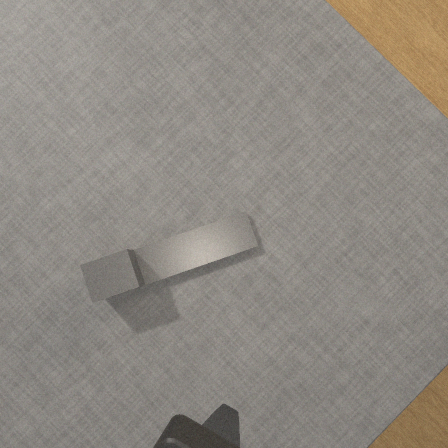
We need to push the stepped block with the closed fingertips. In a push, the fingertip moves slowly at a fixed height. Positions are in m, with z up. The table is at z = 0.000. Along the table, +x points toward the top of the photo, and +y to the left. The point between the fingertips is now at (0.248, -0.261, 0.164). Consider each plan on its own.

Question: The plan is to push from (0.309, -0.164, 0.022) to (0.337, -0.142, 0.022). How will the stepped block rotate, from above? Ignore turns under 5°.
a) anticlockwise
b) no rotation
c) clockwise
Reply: c

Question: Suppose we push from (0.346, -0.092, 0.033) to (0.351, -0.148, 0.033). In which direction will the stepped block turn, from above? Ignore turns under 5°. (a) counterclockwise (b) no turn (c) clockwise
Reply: b

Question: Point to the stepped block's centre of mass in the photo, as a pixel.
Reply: (146, 264)

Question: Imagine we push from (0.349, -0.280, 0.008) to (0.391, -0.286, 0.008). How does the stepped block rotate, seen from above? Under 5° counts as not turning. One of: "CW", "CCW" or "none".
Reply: CCW

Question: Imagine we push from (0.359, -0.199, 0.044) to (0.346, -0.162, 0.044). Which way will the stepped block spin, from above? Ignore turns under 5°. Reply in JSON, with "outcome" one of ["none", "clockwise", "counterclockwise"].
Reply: {"outcome": "none"}

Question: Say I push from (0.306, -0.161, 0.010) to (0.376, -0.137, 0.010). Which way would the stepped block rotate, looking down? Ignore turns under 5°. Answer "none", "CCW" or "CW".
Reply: CW

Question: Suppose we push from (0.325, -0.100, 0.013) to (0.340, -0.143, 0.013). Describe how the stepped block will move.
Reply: It slides along with almost no turn.

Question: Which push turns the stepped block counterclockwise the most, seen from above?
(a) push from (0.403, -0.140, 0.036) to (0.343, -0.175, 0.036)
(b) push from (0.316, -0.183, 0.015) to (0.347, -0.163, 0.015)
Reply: (a)
